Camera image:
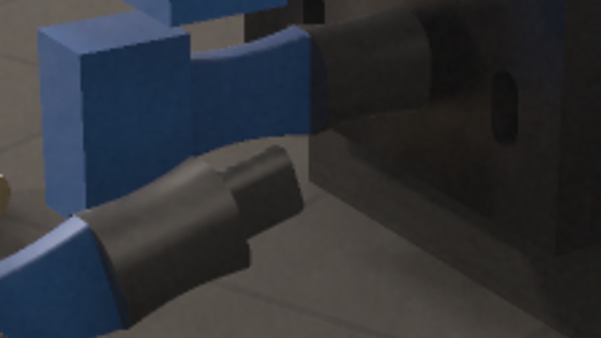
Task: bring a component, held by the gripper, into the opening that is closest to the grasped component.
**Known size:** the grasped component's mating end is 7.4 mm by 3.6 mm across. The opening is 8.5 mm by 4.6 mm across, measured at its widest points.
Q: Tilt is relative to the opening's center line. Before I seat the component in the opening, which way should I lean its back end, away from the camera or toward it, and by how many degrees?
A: Toward the camera, by 8 degrees.
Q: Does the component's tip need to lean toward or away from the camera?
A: It needs to lean away from the camera.
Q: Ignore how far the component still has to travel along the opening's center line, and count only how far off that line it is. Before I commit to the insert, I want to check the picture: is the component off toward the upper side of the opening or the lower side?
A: It's off toward the lower side in the picture.
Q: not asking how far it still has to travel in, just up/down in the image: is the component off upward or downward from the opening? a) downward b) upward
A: a
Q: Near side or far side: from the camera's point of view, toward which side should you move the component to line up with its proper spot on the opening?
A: Far side
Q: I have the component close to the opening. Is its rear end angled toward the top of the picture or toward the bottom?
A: Bottom
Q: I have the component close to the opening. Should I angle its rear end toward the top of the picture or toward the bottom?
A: Top
